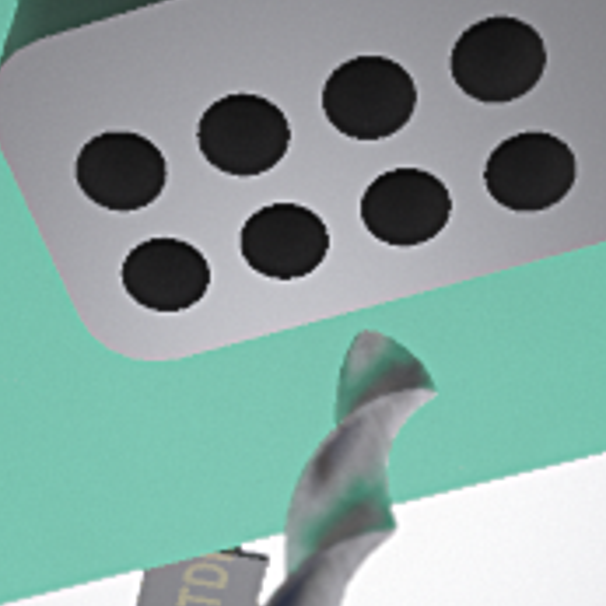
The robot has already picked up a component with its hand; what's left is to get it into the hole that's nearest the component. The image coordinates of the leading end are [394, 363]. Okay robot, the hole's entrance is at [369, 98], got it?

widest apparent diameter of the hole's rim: 95 px
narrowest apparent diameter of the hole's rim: 84 px
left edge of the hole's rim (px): [322, 103]
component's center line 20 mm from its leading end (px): [356, 478]
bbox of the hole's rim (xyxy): [322, 55, 416, 140]
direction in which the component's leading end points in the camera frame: [0.22, -0.41, 0.89]
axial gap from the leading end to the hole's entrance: 5.16 cm
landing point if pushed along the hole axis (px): [367, 106]
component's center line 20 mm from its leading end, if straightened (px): [408, 506]
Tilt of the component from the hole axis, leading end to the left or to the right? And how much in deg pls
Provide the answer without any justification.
11° right
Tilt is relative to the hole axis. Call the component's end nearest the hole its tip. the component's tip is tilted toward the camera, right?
no
